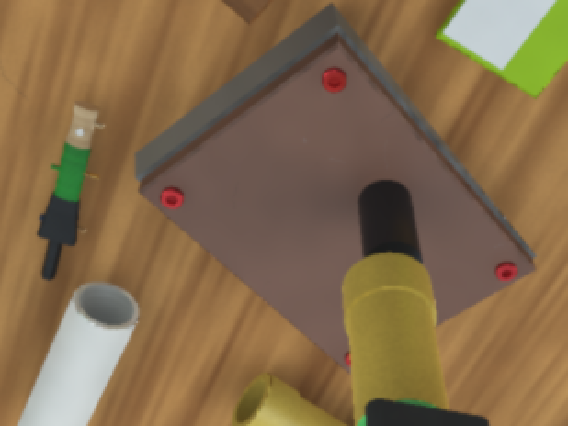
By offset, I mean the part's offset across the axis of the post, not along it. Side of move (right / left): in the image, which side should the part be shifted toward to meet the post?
Right
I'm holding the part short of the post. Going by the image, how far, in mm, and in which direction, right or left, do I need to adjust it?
1.9 mm, right
